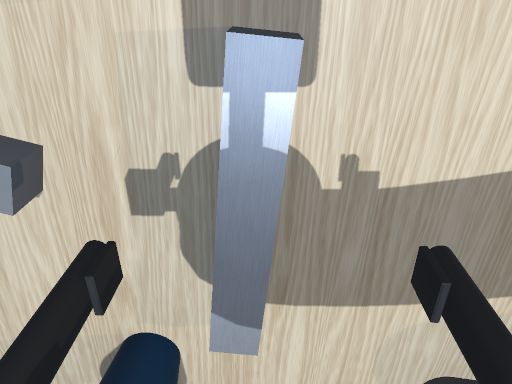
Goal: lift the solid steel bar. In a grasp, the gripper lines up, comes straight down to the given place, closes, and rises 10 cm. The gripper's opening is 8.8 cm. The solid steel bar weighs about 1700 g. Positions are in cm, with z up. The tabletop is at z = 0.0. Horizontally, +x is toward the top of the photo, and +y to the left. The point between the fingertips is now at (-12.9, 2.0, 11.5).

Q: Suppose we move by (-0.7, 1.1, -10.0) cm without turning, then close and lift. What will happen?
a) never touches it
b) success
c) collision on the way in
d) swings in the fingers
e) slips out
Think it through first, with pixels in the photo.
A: Open fingertips: (167, 154) and (327, 156)
Their height above the table: 1.5 cm
Way in: clear.
The fingers overlap it by 1.7 cm from their tips.
Width at the pads: 3.4 cm
Once gripped, the pads press on it about 5° from head-on.
Weight: about 1700 g
Center of mass: (247, 216), 3.9 cm horizontally from the middle of where it's gripped
That's more twist than the pads can resist.
Answer: d

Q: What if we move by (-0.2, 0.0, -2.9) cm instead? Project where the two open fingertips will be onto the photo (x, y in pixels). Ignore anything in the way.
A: (148, 213) and (385, 216)

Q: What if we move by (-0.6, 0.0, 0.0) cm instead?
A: (123, 274) and (410, 280)

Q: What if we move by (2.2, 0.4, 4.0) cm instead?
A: (0, 300) and (499, 310)

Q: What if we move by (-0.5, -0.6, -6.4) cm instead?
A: (184, 180) and (376, 182)

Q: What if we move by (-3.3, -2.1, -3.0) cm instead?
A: (208, 277) and (424, 281)

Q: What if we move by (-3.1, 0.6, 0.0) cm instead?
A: (119, 331) and (378, 337)

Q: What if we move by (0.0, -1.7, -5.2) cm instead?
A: (202, 182) and (411, 184)

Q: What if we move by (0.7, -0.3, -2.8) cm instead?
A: (152, 194) and (399, 197)
